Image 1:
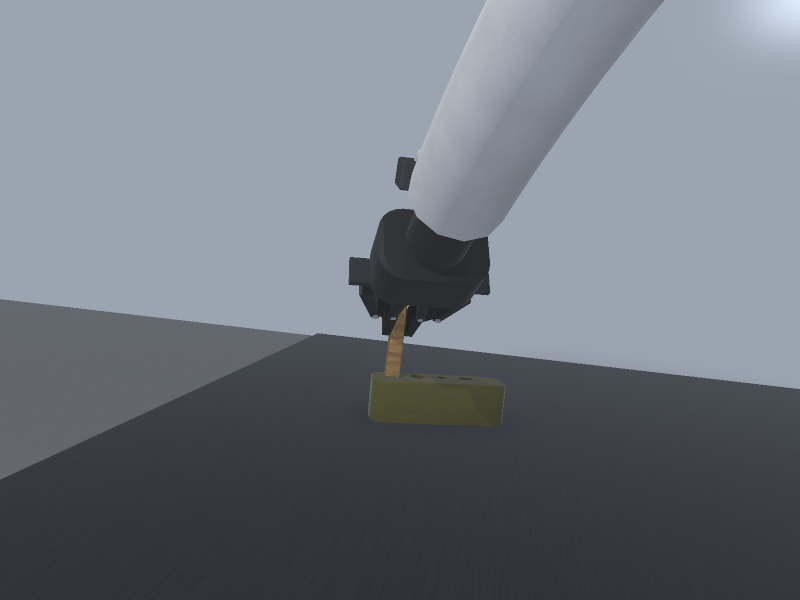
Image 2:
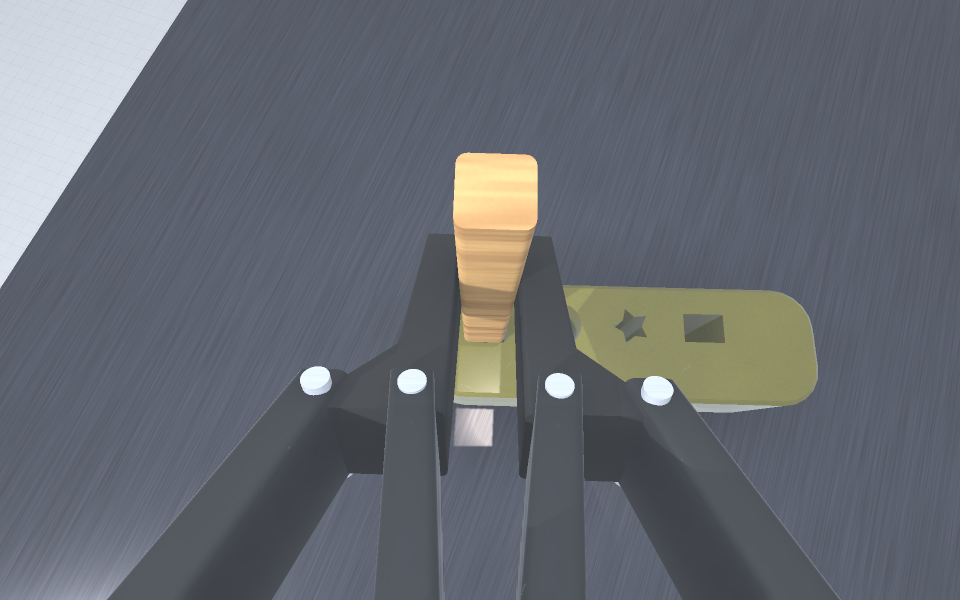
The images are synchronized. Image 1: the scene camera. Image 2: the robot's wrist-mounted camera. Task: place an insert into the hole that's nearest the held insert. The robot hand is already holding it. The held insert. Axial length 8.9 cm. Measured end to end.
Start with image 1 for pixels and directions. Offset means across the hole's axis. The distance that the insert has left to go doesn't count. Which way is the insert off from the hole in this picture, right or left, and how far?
Left, 0.9 mm

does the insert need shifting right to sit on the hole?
yes

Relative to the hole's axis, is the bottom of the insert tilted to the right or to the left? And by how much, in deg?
1.0° left
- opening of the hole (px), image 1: (393, 375)
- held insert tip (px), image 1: (392, 374)
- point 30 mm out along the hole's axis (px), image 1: (395, 342)
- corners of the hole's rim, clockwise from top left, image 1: (385, 373), (398, 374), (401, 377), (387, 376)
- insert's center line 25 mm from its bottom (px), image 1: (394, 347)
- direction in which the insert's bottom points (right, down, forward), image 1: [-0.11, 0.99, 0.10]
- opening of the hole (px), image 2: (487, 322)
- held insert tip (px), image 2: (484, 322)
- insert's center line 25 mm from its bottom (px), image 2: (486, 301)
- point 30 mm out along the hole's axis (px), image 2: (488, 296)
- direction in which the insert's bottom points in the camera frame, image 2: [-0.01, 0.26, 0.96]
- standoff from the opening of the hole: 0.3 mm
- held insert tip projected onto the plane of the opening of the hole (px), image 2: (484, 322)
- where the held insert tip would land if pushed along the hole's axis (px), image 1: (392, 375)

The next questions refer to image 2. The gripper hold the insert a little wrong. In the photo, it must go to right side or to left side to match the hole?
Right side

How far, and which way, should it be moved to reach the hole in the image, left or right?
0.9 mm right
